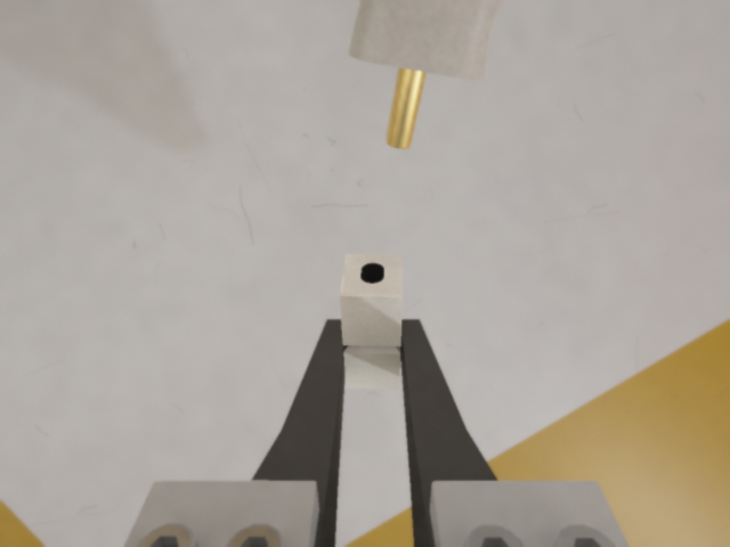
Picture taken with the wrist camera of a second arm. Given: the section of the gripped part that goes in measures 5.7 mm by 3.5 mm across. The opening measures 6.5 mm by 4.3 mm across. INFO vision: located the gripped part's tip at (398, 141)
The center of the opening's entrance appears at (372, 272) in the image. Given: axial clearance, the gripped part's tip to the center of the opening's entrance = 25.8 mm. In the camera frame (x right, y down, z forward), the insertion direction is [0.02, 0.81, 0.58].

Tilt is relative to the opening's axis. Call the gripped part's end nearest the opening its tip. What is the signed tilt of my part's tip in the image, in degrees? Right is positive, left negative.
-9.6°
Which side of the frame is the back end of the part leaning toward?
Right
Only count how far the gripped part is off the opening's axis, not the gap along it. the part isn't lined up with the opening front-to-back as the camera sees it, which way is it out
forward, toward the camera
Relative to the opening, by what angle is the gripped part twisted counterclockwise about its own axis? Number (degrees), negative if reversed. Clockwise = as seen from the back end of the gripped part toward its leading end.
-0.2
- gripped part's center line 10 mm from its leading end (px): (413, 64)
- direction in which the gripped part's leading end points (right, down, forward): [-0.15, 0.79, 0.59]
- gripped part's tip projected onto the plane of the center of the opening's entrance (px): (394, 289)
